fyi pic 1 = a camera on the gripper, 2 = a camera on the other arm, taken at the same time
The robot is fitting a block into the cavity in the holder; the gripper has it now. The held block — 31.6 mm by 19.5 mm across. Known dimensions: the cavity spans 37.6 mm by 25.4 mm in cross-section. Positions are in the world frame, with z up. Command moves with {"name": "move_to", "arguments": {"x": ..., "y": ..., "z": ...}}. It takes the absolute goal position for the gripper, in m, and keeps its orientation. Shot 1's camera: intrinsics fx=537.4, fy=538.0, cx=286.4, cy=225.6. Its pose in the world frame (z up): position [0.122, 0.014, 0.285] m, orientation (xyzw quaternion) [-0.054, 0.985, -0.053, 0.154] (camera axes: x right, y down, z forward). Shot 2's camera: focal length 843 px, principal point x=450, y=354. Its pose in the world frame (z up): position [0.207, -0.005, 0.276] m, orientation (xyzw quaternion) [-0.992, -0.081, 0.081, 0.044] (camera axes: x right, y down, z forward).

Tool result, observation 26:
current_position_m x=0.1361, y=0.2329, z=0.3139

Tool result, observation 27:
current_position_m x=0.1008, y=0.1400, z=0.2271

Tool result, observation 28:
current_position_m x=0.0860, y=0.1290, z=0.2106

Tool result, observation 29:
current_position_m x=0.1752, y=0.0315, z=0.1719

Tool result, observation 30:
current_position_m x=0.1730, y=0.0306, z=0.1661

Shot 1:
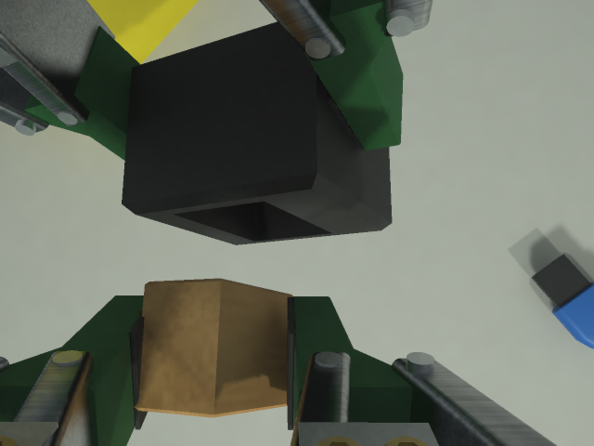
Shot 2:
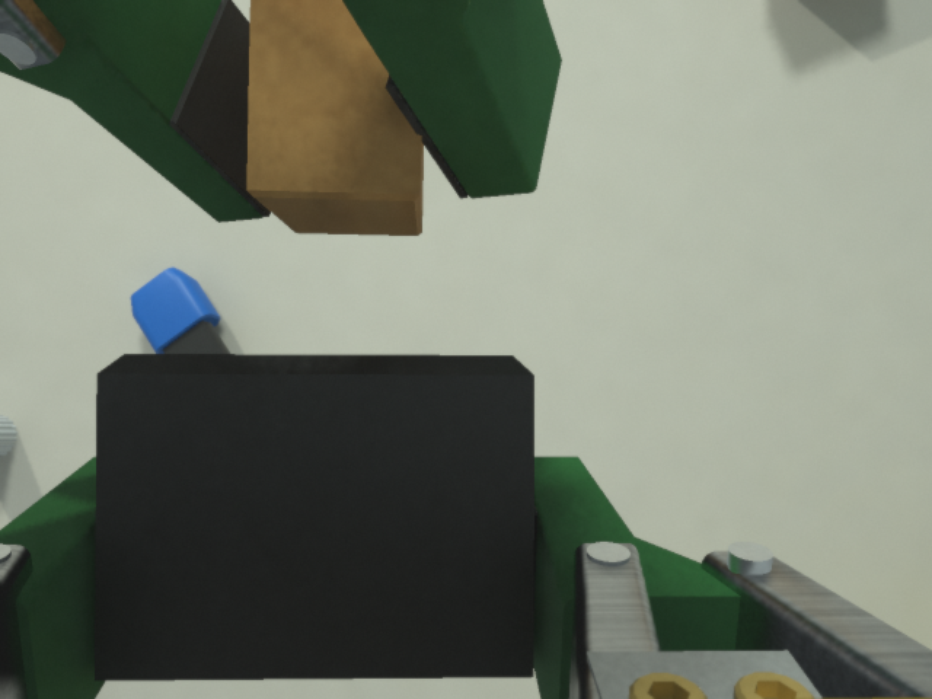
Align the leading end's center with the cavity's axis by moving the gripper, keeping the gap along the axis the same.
{"name": "move_to", "arguments": {"x": 0.1702, "y": 0.0314, "z": 0.1525}}
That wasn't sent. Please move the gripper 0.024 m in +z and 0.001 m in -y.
{"name": "move_to", "arguments": {"x": 0.1730, "y": 0.0296, "z": 0.1901}}
